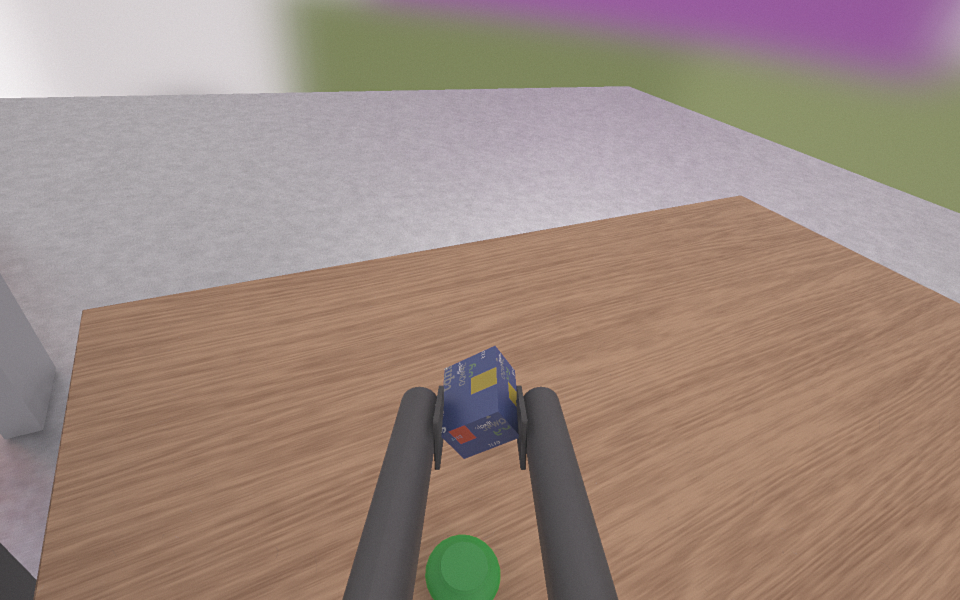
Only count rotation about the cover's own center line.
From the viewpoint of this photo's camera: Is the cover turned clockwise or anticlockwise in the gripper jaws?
Anticlockwise
